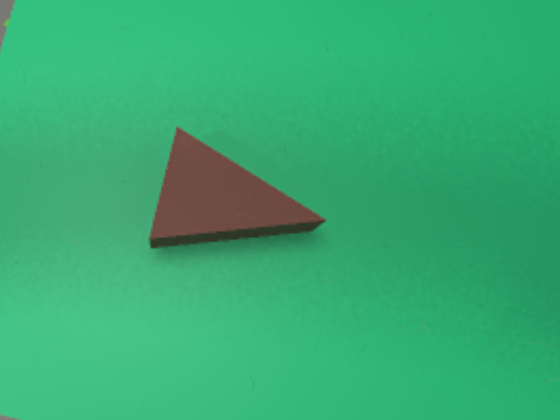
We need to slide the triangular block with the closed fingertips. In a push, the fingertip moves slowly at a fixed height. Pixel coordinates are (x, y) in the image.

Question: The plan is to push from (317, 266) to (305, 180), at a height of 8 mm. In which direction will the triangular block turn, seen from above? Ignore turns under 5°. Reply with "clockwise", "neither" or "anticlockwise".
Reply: anticlockwise
